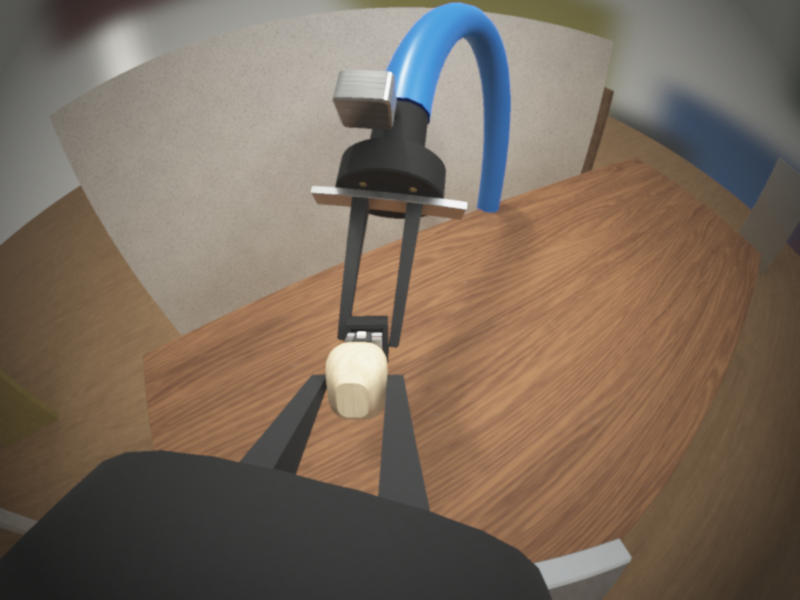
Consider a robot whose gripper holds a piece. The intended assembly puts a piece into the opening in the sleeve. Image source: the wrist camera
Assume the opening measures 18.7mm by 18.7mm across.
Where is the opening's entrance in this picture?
(367, 344)

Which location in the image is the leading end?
(365, 348)

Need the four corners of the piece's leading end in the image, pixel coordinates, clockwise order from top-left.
(349, 333), (381, 333), (382, 363), (351, 363)

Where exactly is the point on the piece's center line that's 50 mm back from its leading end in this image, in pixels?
(355, 389)

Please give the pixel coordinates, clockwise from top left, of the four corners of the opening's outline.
(351, 330), (381, 329), (382, 358), (352, 358)

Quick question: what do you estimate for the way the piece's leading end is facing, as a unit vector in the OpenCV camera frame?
[0.00, -0.19, 0.98]

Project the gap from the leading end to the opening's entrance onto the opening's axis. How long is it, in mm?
23.0 mm

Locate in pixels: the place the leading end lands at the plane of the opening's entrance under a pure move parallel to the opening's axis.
(369, 336)

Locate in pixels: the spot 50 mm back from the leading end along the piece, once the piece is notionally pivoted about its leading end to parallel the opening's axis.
(355, 389)

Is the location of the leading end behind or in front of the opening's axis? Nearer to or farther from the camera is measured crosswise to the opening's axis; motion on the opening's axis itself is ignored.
in front

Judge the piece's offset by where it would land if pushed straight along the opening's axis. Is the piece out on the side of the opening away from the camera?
No

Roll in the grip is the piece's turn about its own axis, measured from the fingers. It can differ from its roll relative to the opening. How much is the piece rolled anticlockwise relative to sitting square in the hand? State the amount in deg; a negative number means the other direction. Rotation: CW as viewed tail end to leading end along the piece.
0.0
